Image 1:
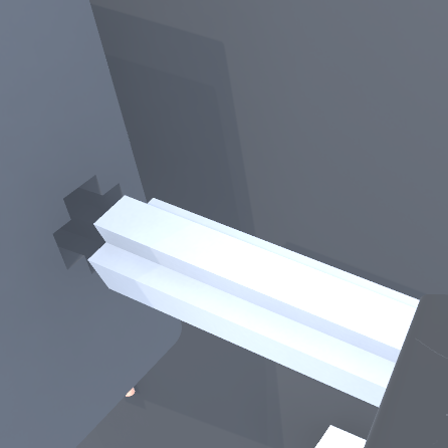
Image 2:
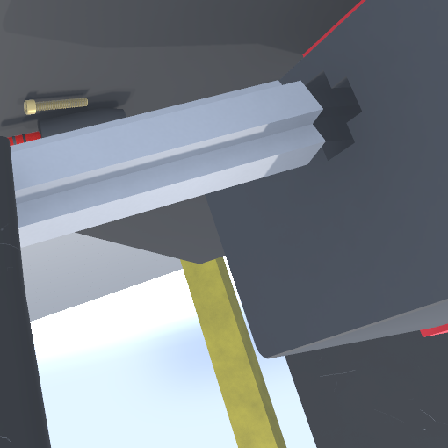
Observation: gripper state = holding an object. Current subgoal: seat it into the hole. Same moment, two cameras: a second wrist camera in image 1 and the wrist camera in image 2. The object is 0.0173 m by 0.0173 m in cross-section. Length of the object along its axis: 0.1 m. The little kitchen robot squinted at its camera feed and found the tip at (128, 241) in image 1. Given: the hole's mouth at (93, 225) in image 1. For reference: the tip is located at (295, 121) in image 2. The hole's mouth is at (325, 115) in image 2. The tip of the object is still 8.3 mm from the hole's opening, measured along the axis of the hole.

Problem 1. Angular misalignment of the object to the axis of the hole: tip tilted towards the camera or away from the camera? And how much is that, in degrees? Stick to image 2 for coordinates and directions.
0 degrees
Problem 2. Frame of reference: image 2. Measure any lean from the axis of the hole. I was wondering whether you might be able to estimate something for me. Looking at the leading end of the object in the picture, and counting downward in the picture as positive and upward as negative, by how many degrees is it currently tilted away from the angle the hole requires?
-9°
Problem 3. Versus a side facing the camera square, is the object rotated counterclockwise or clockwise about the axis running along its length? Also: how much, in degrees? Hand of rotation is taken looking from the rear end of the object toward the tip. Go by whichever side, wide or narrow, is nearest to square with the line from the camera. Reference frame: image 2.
Counterclockwise, 30 degrees
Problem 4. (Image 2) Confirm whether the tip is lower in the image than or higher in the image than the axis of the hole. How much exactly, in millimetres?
Lower, 0.8 mm
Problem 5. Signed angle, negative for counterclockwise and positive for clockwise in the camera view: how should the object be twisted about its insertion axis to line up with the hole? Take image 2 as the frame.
11°
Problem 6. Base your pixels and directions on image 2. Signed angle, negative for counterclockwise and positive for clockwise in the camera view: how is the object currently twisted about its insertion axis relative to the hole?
-11°
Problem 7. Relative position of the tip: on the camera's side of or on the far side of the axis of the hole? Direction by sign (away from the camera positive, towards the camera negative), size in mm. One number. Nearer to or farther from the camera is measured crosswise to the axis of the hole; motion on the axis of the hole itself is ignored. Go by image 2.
-0.5
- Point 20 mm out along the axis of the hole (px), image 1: (185, 256)
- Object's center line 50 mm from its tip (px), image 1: (345, 331)
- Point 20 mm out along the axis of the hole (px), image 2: (247, 120)
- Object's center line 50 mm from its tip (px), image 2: (85, 177)
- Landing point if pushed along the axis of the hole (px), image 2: (327, 119)
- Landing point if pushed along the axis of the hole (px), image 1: (90, 228)
